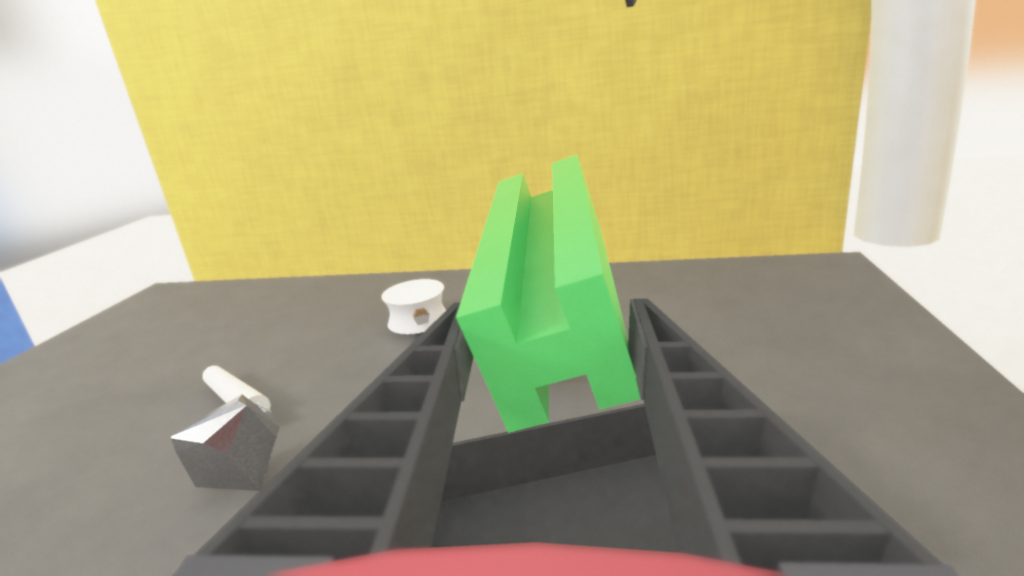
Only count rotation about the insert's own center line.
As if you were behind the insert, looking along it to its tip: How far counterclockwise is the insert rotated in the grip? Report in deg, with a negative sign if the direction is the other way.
17
